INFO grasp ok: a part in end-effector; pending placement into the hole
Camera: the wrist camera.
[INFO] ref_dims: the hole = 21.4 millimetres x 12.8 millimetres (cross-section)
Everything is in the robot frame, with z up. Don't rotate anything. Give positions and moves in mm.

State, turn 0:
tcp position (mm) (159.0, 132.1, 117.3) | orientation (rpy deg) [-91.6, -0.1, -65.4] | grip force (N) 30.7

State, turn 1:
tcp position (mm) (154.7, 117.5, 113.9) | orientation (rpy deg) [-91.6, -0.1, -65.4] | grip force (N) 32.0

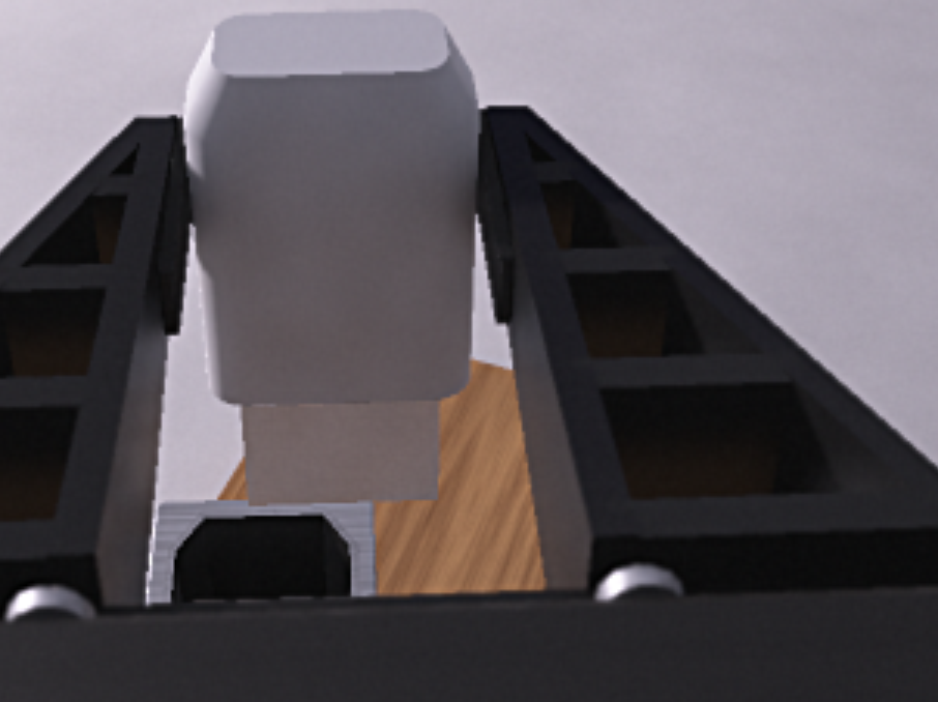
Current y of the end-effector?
117.5

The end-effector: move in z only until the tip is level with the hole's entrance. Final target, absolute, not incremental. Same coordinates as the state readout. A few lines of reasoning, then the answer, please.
Now at (154.7, 117.5, 113.9)
Move by (0.0, 0.0, -20.3)
x: 154.7 + 0.0 = 154.7
y: 117.5 + 0.0 = 117.5
z: 113.9 - 20.3 = 93.6
So: (154.7, 117.5, 93.6)

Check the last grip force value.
32.0 N

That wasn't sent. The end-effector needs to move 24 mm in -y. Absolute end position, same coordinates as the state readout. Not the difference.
(154.7, 93.5, 113.9)

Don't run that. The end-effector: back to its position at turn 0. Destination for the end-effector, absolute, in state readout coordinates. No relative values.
(159.0, 132.1, 117.3)
